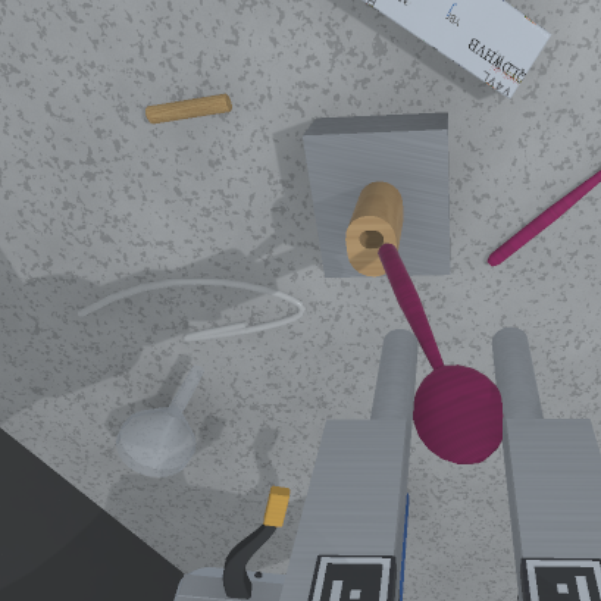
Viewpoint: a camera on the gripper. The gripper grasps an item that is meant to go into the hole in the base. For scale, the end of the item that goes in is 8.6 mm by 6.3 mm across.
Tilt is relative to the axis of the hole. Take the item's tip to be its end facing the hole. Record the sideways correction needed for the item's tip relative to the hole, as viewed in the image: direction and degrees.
Right, 16°
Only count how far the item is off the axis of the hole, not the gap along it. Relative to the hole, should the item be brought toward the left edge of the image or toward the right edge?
It should be brought toward the left edge.
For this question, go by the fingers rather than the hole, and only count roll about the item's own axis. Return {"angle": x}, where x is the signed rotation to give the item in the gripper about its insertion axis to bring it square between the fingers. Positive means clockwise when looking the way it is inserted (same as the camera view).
{"angle": 15}
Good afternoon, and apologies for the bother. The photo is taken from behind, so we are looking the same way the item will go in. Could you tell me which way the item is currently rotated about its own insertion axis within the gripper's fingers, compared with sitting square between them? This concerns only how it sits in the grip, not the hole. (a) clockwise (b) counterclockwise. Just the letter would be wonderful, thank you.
b
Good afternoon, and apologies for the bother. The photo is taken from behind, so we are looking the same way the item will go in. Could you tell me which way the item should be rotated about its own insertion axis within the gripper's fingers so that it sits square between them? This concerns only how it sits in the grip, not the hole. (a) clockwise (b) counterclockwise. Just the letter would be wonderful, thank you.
a
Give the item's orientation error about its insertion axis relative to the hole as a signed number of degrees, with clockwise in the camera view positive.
-15°
